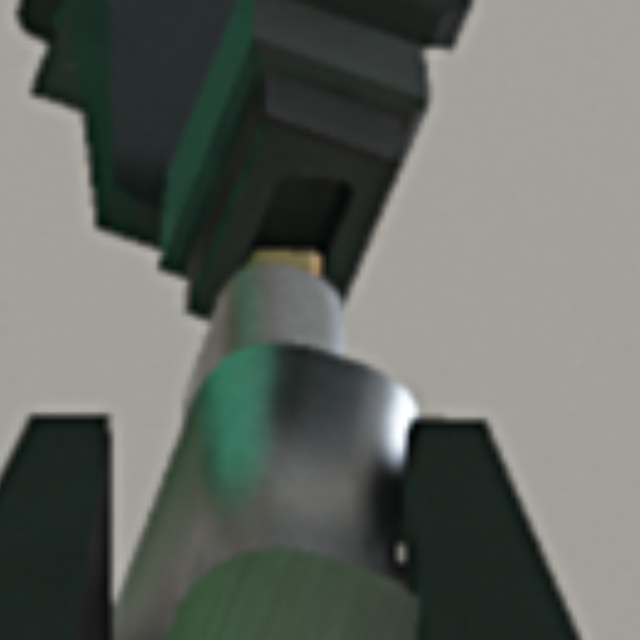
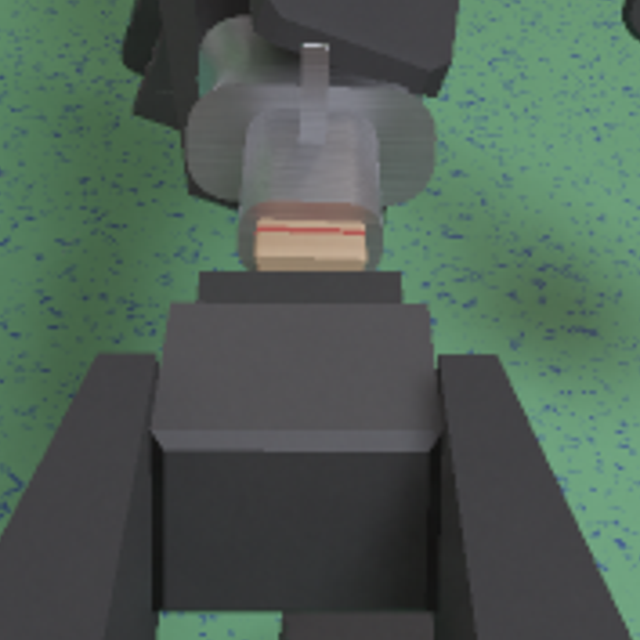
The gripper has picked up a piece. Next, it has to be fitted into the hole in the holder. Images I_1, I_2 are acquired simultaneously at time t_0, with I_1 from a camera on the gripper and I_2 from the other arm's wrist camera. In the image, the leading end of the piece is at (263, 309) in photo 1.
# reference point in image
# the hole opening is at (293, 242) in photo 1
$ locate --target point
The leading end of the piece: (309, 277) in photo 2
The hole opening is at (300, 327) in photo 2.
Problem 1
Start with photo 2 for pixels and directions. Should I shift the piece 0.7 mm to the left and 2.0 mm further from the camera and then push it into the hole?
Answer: Not yet. That move goes the wrong way. Shift the piece 0.7 mm to the left and 2.0 mm nearer to the camera. Then slide it straight in.
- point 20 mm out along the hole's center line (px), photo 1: (292, 408)
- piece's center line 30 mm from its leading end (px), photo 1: (255, 618)
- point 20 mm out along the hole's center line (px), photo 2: (302, 203)
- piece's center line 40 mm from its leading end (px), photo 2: (312, 81)
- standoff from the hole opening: 11.3 mm
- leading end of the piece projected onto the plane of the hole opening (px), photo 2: (308, 353)
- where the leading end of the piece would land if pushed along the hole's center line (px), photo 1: (265, 221)
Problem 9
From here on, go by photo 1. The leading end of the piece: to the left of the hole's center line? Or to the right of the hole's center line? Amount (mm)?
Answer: left, 1.7 mm
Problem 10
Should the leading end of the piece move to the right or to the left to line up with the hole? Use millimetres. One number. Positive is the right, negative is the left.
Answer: 1.7
